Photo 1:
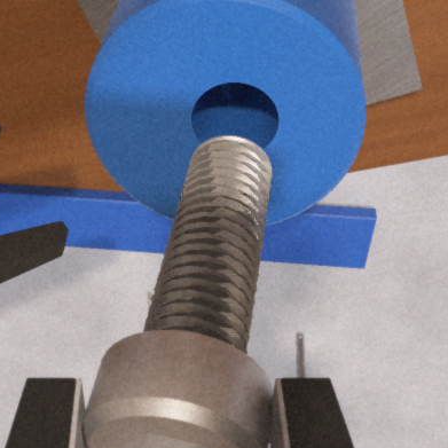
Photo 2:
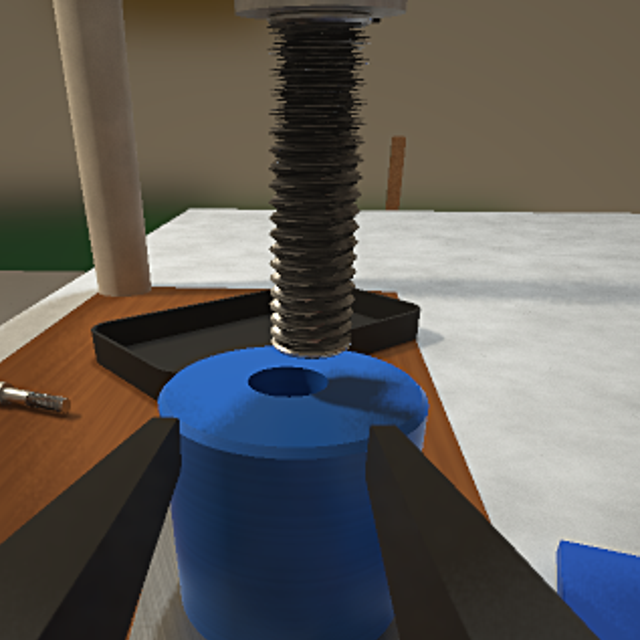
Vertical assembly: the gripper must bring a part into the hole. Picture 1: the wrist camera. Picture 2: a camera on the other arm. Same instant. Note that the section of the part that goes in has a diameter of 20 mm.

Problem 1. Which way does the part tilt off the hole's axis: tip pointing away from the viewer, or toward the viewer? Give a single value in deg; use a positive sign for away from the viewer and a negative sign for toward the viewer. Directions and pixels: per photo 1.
-1

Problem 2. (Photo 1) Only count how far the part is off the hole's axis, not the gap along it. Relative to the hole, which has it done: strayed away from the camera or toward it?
away

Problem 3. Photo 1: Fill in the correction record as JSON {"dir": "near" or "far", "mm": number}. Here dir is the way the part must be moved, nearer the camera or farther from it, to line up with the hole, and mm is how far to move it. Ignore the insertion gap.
{"dir": "near", "mm": 5.9}

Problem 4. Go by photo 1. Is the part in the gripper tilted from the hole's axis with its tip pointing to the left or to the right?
right

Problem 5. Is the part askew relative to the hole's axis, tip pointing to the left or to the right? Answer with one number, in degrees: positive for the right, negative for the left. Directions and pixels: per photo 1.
3
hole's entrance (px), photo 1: [234, 121]
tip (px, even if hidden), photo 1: [231, 167]
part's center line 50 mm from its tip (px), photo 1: [197, 330]
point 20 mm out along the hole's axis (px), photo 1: [228, 172]
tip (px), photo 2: [310, 344]
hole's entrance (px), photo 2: [287, 381]
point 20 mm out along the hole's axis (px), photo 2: [288, 302]
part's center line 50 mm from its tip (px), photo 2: [317, 99]
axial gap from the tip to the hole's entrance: 10.5 mm
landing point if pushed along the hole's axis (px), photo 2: [309, 384]
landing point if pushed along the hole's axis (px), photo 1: [234, 141]
